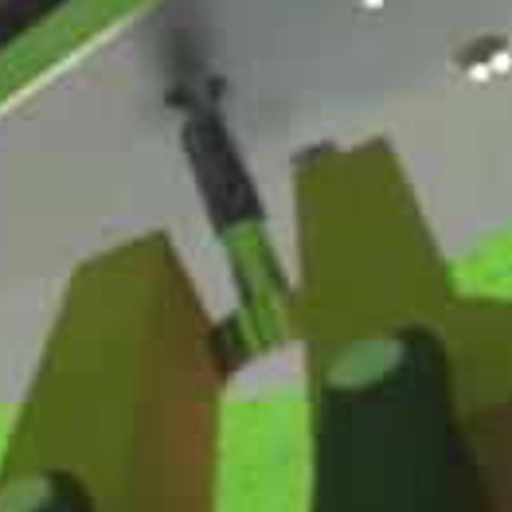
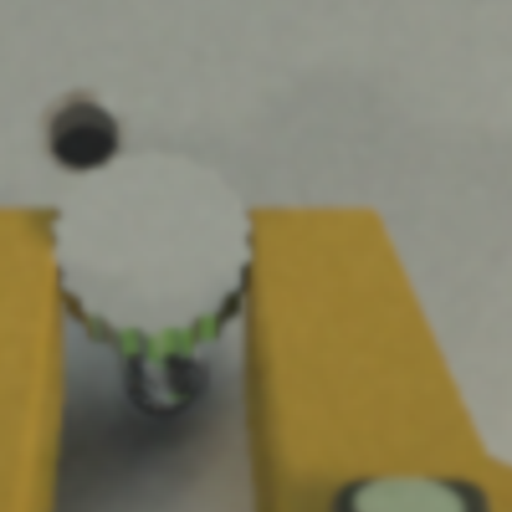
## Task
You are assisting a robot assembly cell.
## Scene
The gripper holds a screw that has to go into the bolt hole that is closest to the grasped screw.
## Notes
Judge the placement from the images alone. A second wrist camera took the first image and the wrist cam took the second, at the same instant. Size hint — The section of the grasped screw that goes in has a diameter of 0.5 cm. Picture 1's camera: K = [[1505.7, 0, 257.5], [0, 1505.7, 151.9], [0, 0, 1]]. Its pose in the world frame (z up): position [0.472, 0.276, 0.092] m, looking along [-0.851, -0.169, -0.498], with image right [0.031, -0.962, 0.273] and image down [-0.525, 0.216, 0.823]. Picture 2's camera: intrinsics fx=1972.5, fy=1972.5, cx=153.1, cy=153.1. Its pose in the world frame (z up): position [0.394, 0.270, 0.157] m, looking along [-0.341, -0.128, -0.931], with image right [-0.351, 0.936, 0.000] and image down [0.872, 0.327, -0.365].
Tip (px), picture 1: [202, 121]
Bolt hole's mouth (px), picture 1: [197, 99]
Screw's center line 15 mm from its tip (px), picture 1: [258, 270]
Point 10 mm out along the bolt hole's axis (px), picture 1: [226, 192]
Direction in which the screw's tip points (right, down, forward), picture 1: [-0.32, -0.84, 0.43]
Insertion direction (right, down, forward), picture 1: [-0.27, -0.82, 0.50]
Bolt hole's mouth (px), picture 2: [162, 376]
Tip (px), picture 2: [162, 375]
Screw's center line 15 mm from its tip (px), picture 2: [156, 296]
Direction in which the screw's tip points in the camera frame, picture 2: [0.03, 0.44, 0.90]
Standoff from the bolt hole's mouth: 0.28 cm
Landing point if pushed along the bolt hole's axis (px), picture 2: [162, 385]
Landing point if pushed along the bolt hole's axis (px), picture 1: [194, 95]

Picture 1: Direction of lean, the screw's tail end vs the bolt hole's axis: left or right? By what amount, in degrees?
2.7° right

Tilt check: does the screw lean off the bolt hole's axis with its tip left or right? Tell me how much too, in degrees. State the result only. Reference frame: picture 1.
2.7° left

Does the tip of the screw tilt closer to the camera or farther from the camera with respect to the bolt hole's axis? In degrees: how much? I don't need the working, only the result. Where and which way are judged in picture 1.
4.1° closer

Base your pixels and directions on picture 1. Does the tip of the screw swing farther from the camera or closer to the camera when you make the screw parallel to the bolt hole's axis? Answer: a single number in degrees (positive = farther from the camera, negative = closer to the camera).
4.1
